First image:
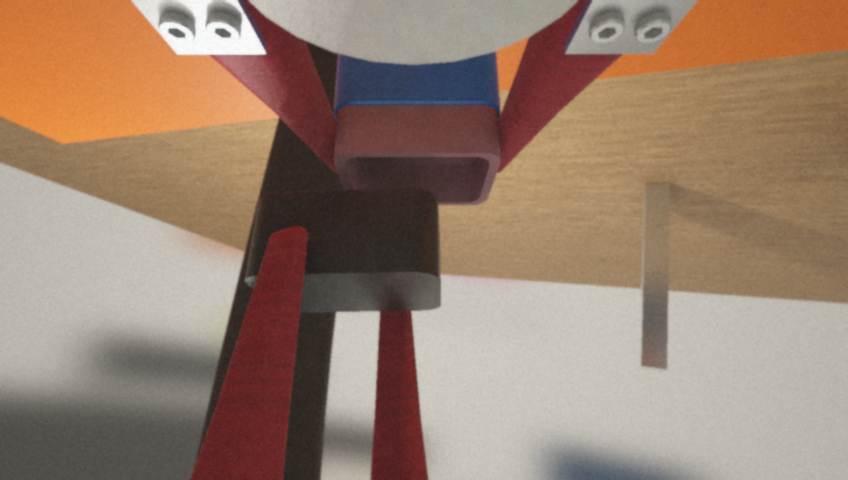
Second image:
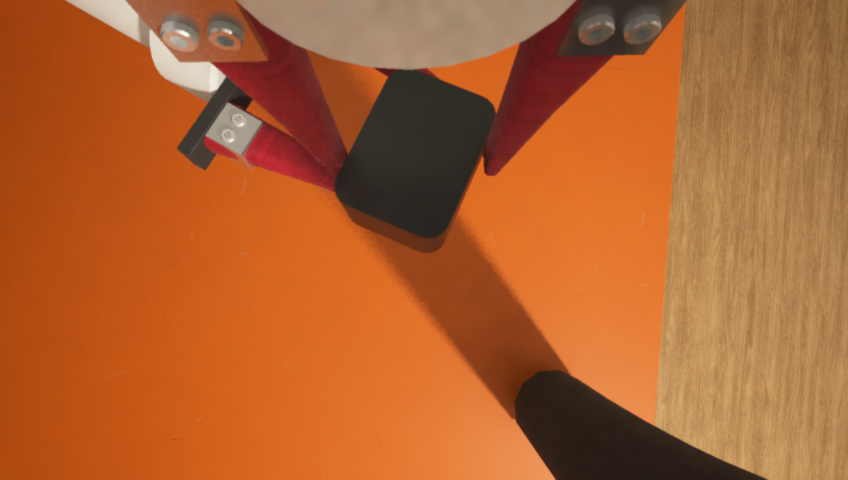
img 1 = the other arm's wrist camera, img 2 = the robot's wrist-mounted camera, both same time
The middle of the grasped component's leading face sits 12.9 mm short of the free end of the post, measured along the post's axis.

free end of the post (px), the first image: (417, 182)
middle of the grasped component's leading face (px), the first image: (356, 221)
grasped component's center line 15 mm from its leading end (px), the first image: (353, 262)
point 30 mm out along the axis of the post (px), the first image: (417, 266)
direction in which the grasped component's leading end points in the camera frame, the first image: [0.00, -0.92, 0.39]
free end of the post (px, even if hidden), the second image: (430, 144)
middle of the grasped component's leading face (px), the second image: (417, 177)
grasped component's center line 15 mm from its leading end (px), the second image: (416, 162)
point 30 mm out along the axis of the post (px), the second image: (436, 111)
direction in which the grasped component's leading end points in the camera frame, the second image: [0.00, 0.21, 0.98]
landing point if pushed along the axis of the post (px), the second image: (415, 186)
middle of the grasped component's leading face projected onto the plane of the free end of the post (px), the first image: (358, 187)

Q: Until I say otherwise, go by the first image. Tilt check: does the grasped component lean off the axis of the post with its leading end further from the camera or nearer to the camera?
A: further

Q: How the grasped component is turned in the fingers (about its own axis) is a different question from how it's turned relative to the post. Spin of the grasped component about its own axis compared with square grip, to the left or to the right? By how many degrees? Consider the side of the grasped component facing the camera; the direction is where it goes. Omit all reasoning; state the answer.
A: 25° right

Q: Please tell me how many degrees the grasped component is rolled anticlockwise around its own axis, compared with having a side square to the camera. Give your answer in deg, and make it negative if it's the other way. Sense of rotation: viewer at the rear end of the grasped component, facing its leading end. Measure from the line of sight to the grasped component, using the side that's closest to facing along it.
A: 13

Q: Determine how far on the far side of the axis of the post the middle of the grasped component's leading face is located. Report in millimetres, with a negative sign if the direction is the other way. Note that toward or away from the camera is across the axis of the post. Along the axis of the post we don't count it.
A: 5.4

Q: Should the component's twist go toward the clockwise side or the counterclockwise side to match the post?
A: clockwise

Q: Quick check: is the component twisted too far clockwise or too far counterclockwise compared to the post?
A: counterclockwise
